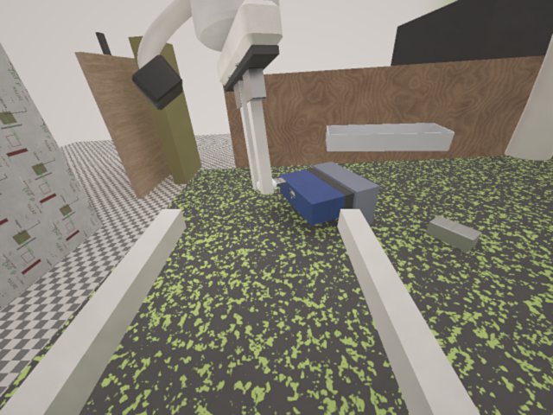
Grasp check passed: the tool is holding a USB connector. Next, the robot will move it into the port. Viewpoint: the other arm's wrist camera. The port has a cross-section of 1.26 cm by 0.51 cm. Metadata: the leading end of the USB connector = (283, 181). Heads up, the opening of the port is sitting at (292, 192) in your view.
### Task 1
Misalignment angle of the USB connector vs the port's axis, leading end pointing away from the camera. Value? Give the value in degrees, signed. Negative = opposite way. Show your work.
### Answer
If it were straight, the USB connector would be seen about 70° from end-on
It's seen about 67° from end-on
Its back end leans 70 - 67 = 3° closer to the camera, so its leading end points farther from the camera
Final answer: 3
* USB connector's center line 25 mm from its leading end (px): (262, 185)
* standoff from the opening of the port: 2.4 mm
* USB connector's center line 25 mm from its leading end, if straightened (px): (262, 186)
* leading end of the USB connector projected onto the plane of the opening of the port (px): (285, 180)
